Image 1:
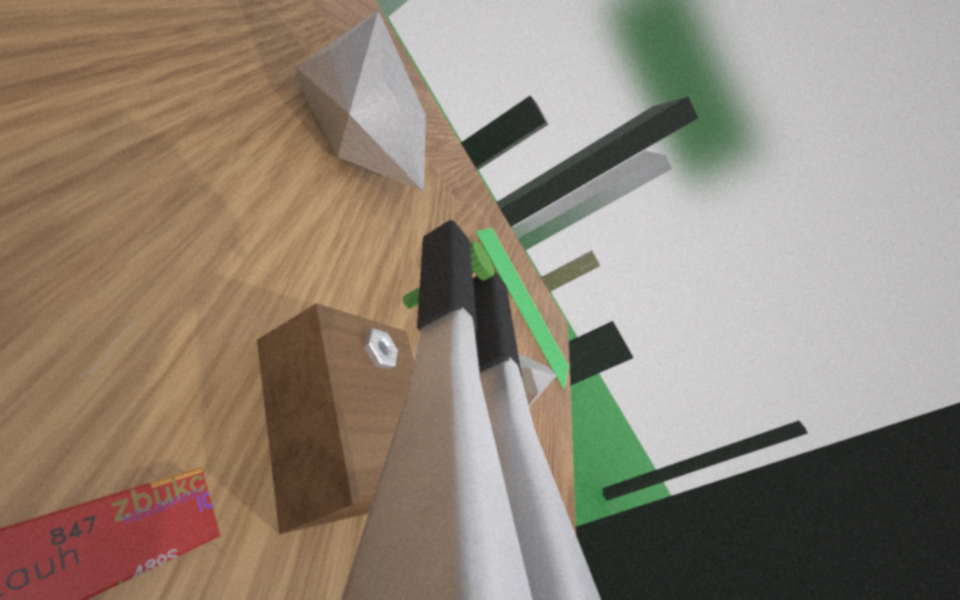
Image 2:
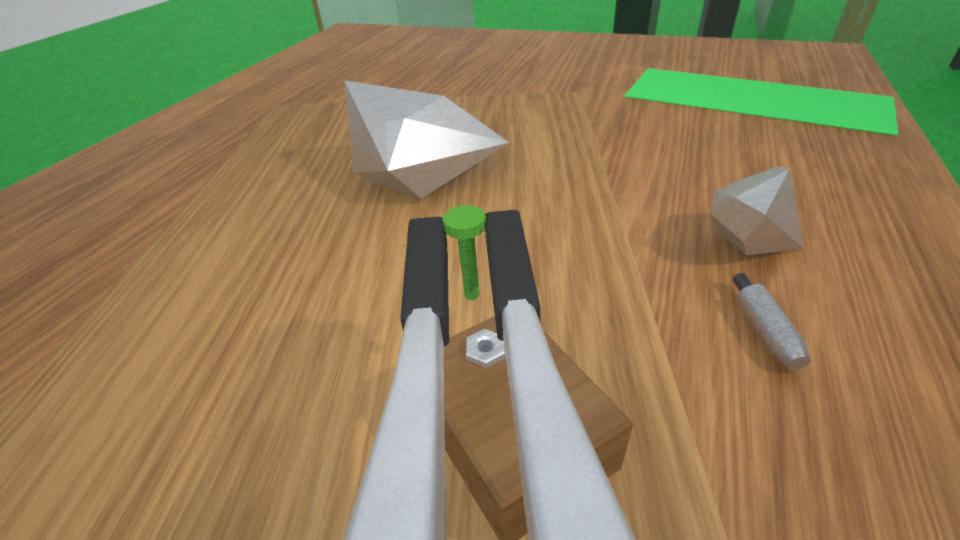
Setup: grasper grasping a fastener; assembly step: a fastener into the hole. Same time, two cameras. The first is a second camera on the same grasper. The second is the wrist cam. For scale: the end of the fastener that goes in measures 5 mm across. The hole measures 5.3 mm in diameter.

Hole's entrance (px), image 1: (384, 347)
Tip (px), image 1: (406, 302)
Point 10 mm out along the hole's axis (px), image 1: (409, 333)
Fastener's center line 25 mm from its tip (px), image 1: (470, 265)
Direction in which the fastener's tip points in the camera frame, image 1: [-0.83, 0.45, 0.32]
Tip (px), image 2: (472, 295)
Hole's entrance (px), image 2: (485, 344)
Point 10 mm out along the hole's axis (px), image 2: (483, 322)
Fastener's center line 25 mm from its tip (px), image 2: (465, 231)
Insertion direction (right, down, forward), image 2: [0.06, 0.76, 0.65]
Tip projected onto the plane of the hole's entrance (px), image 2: (474, 317)
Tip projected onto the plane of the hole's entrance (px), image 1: (382, 316)
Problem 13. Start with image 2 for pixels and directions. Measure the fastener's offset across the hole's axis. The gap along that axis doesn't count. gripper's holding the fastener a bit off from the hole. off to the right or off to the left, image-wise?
to the left
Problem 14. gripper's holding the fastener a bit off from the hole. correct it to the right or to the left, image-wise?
to the right
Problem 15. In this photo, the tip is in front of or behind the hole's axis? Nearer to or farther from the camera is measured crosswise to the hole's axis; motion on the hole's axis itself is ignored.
Behind
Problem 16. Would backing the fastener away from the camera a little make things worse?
Yes
